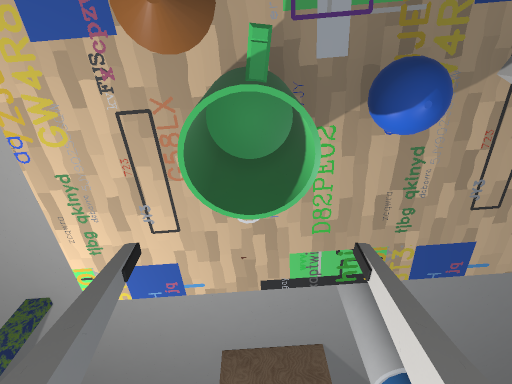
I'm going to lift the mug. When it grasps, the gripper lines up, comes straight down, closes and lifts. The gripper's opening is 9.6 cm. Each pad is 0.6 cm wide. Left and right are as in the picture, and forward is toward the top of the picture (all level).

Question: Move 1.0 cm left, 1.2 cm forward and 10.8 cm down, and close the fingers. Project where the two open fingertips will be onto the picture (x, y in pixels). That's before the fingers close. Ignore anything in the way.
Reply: (172, 143) and (298, 144)

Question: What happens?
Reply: A finger hits the mug on the way in.

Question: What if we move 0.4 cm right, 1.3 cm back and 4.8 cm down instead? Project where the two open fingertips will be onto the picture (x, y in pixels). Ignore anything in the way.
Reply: (177, 213) and (332, 213)

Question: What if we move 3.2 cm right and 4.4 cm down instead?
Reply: (221, 198) and (383, 198)

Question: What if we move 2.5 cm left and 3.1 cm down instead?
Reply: (112, 210) and (289, 211)

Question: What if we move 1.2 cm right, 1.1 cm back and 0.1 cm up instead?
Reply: (171, 267) and (375, 267)
